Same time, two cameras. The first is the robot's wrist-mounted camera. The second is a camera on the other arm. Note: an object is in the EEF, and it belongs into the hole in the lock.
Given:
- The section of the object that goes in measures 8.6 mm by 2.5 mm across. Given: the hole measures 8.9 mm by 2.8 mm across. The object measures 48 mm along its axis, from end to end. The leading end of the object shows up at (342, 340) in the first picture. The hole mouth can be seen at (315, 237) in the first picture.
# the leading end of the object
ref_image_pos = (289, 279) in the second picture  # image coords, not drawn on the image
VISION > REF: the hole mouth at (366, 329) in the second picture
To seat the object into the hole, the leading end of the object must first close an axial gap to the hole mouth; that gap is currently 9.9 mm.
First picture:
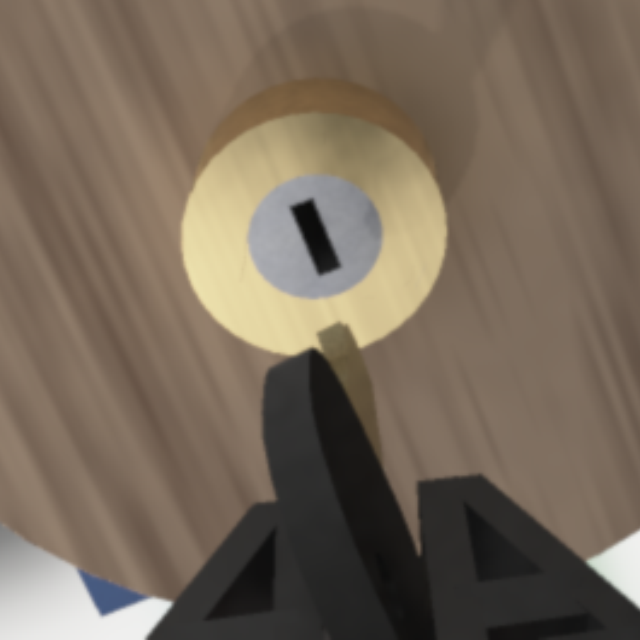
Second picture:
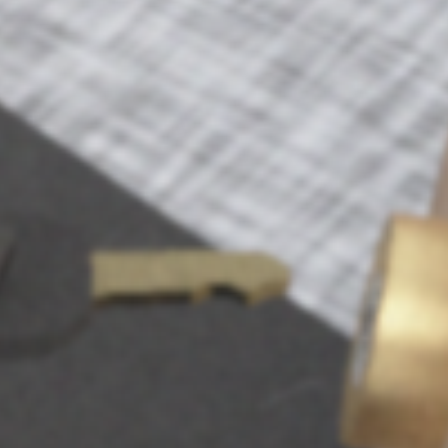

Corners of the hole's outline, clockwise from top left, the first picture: (288, 206), (312, 197), (342, 267), (318, 276)
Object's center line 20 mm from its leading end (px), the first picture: (349, 429)
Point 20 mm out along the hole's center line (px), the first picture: (312, 339)
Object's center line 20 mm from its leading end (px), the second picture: (127, 282)
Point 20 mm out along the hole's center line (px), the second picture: (202, 302)
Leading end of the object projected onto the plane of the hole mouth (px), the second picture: (370, 292)
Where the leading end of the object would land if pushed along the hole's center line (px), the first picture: (341, 289)

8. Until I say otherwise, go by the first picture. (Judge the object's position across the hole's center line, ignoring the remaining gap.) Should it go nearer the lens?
Yes

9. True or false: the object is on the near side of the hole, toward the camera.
False

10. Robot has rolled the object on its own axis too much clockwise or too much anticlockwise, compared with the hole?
anticlockwise

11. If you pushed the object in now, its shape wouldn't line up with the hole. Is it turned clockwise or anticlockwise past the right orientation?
It's turned anticlockwise past it.

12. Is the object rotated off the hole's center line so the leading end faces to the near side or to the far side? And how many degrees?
11 degrees to the far side

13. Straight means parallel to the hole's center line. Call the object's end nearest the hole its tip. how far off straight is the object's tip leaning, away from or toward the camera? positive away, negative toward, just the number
+11°

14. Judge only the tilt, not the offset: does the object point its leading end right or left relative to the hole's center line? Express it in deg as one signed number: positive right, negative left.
-1

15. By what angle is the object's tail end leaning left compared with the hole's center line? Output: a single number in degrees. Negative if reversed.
-1

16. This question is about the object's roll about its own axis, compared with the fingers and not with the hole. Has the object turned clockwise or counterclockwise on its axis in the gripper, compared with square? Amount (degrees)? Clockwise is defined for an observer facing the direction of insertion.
20 degrees counterclockwise
